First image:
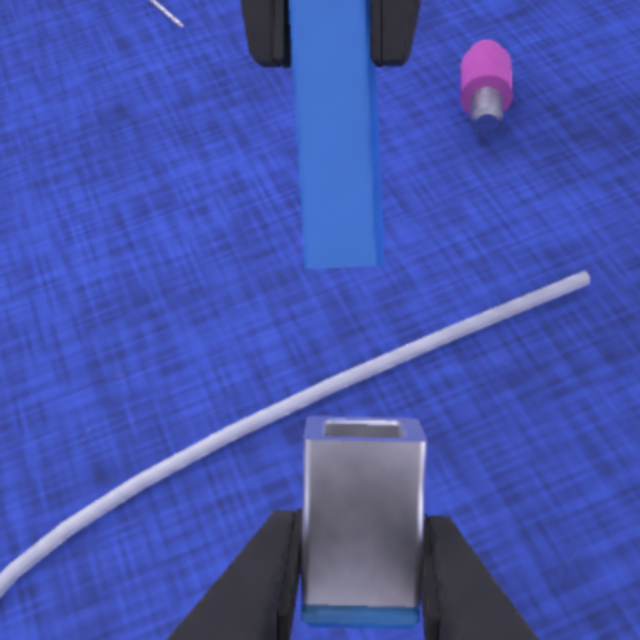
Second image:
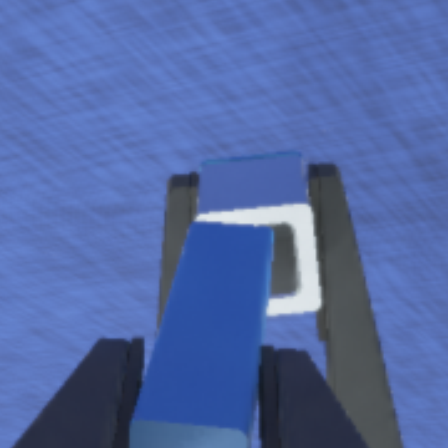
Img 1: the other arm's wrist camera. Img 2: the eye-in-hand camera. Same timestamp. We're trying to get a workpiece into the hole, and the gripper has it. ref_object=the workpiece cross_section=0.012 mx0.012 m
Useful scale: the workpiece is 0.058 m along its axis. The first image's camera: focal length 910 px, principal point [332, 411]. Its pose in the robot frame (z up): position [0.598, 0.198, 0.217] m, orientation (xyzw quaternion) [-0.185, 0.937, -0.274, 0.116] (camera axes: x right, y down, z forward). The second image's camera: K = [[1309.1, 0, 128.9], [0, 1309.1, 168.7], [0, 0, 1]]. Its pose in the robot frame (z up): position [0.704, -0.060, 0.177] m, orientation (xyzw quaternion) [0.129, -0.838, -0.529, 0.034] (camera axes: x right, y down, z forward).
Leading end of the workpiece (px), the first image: [345, 266]
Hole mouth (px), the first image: [363, 428]
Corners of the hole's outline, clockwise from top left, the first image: [326, 420], [399, 421], [404, 437], [325, 435]
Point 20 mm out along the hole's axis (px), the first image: [367, 303]
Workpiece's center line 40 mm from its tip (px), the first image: [332, 12]
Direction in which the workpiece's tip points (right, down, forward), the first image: [0.05, 0.98, 0.18]
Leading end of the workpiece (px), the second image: [229, 261]
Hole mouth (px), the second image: [258, 262]
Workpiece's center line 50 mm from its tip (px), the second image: [193, 438]
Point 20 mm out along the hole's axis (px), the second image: [260, 313]
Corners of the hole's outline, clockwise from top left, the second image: [216, 231], [292, 224], [299, 293], [225, 300]
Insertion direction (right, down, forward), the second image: [0.08, -0.31, 0.95]
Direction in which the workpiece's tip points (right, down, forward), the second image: [0.15, -0.31, 0.94]
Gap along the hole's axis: 25.4 mm
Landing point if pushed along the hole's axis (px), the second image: [229, 203]
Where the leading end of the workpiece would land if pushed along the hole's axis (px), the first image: [342, 415]
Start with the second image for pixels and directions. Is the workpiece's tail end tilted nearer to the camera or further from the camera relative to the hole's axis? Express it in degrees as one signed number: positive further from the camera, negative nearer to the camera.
0.3
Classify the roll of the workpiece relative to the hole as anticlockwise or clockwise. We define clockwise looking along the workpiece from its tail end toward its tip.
Clockwise
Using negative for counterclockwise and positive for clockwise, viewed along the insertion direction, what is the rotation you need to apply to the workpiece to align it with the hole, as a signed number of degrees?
-9.5°
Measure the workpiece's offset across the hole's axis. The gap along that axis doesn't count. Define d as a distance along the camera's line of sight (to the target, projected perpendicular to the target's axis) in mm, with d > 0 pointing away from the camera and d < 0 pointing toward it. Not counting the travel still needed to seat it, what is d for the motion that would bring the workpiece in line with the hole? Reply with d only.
10.5
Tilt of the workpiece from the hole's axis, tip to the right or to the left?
Right
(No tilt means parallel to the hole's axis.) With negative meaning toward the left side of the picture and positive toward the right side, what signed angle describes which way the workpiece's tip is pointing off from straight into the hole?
+4.3°
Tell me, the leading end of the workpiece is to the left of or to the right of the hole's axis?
Left
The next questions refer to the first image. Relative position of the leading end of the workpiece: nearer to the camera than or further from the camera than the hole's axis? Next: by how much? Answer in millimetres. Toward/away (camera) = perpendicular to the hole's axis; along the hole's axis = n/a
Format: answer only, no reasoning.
Further, 10.7 mm
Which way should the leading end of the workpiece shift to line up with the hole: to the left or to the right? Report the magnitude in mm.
Right, 3.7 mm
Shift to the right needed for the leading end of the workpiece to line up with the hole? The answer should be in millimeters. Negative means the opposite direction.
3.7
